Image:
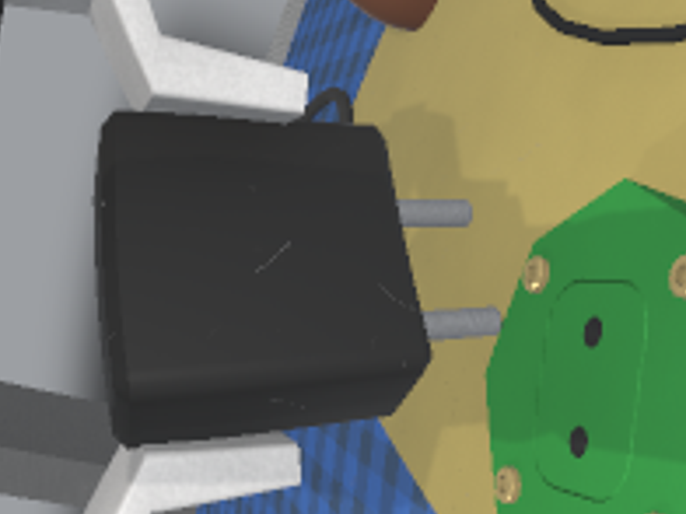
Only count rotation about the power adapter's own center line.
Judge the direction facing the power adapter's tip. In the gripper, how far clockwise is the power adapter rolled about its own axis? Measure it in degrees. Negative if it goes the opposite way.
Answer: 29
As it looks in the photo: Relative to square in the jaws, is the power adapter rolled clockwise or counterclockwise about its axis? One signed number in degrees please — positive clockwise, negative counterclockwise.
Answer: -29
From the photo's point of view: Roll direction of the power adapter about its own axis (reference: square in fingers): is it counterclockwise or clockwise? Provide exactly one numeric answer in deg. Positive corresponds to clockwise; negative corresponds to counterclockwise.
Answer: -29
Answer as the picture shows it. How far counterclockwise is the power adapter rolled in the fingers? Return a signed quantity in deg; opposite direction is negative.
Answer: 29
